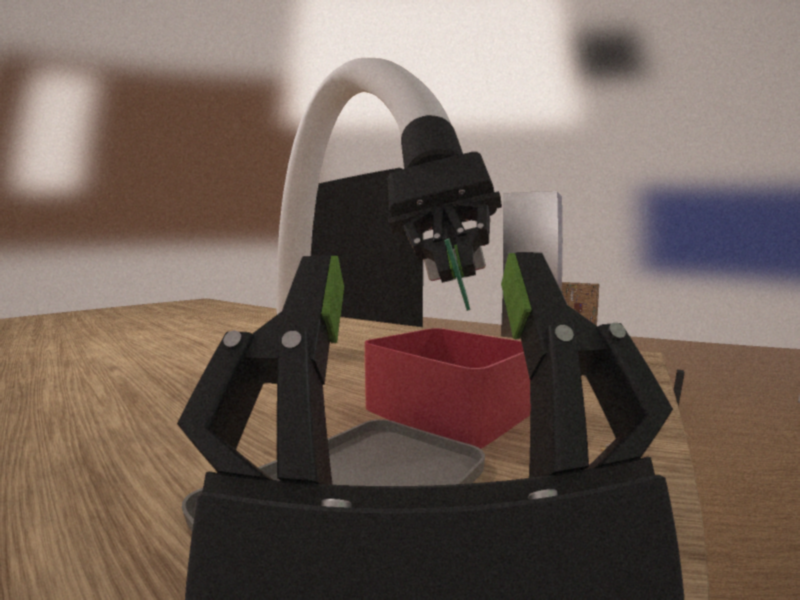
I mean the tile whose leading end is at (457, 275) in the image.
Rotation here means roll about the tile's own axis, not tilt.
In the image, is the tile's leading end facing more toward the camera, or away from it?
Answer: Toward
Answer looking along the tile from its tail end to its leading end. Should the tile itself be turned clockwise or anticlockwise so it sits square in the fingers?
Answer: Anticlockwise
